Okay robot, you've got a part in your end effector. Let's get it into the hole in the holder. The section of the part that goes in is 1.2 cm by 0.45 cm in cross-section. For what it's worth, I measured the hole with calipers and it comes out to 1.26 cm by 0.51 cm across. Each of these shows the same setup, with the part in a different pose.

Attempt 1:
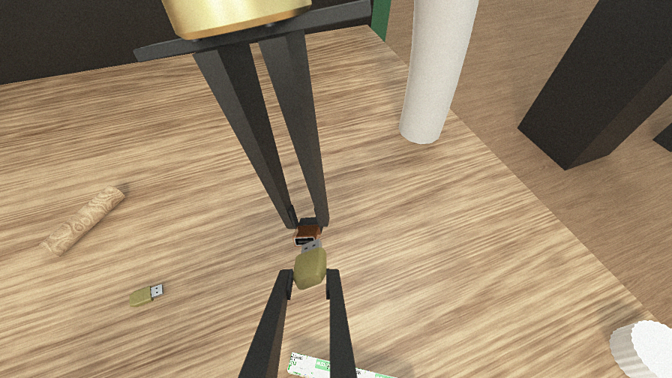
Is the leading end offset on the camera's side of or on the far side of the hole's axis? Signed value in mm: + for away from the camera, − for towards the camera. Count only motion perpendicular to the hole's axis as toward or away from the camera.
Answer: -6.1

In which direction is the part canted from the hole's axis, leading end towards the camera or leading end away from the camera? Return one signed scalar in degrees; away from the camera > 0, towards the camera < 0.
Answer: 4

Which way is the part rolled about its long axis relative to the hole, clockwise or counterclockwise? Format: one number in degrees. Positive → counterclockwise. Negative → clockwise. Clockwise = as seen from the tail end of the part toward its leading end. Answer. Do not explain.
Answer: 15

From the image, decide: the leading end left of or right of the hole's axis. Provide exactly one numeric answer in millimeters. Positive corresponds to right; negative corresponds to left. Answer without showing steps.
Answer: 5.1

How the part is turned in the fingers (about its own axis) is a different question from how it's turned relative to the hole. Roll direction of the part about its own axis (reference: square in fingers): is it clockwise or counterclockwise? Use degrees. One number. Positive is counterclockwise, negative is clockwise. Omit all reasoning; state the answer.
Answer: 24
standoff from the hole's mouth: 8.0 mm

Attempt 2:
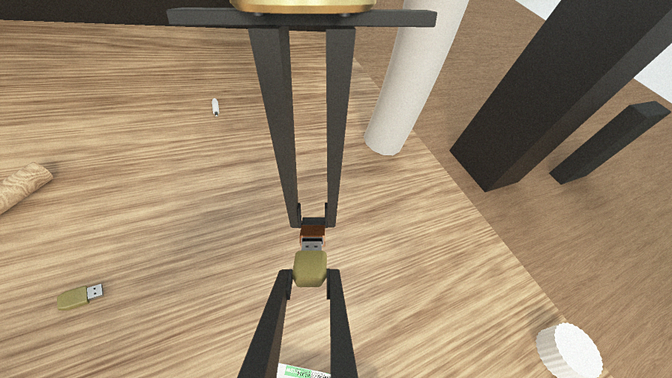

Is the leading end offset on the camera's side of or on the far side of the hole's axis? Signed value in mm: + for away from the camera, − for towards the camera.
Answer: 0.0

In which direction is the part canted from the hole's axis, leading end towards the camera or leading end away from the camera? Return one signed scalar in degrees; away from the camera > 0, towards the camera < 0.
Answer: 0

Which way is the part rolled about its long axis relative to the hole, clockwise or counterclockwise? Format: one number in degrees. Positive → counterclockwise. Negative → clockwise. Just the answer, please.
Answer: 0

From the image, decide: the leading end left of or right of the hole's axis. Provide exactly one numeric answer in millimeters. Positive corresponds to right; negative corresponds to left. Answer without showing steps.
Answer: 0.0

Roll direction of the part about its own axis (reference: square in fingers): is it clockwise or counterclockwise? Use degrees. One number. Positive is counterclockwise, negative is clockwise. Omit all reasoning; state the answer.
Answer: 0
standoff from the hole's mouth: 3.1 mm
